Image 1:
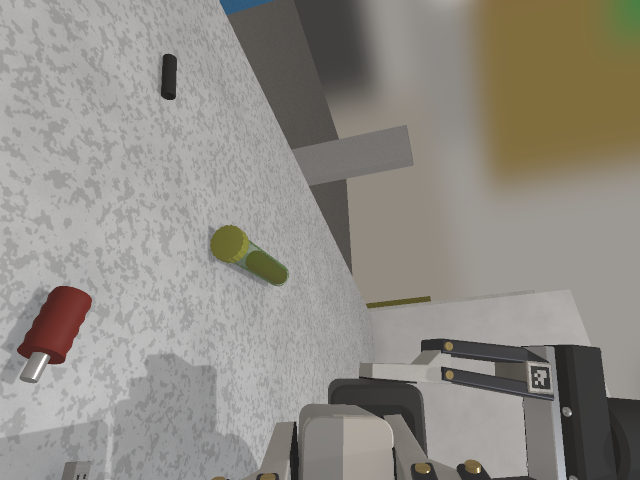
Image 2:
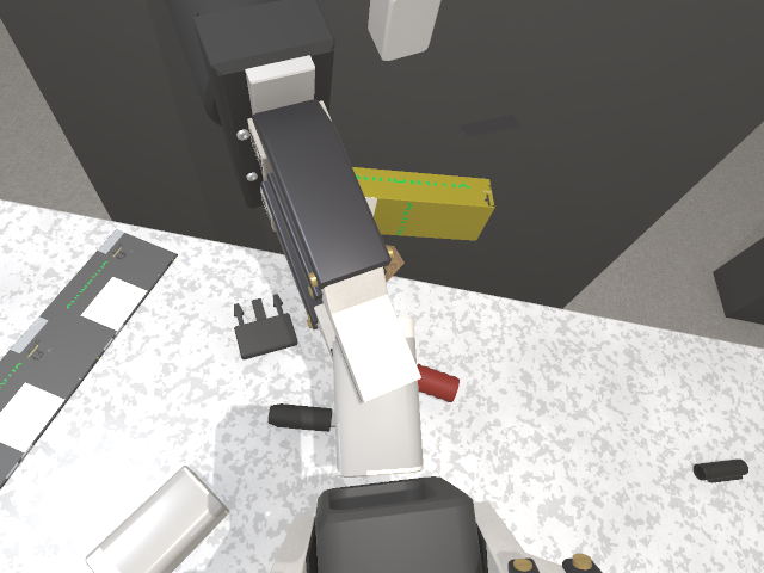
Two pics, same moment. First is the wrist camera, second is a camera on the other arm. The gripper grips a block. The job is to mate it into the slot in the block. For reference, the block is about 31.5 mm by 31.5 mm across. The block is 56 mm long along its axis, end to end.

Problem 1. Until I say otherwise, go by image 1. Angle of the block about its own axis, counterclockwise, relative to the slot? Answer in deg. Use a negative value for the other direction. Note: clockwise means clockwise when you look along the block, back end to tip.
-2.4
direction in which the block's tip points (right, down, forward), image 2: [0.05, 0.98, -0.17]
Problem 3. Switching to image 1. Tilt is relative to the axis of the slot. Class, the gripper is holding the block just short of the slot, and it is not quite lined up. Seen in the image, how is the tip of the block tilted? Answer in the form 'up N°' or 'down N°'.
down 2.0°
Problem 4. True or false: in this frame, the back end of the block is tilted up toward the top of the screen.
True
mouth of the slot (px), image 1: (380, 443)
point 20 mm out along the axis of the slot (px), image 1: (387, 453)
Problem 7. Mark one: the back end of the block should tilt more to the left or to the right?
left
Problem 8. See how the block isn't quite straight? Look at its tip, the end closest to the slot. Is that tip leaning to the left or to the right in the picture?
Left
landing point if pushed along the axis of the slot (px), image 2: (380, 481)
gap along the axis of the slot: 6 mm
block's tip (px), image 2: (378, 466)
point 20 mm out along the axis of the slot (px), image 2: (374, 431)
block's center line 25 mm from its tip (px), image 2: (375, 399)
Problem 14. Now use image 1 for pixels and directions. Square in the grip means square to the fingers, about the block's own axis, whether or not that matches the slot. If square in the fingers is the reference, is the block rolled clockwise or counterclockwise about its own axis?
clockwise
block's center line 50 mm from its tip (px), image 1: (346, 464)
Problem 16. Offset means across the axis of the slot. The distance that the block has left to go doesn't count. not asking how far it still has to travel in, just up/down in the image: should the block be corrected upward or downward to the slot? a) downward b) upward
a
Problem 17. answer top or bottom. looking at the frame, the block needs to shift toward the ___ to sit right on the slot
bottom
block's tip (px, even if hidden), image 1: (331, 440)
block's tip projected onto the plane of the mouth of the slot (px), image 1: (331, 438)
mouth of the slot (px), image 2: (380, 493)
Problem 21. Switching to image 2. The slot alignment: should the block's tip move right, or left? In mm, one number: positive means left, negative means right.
0
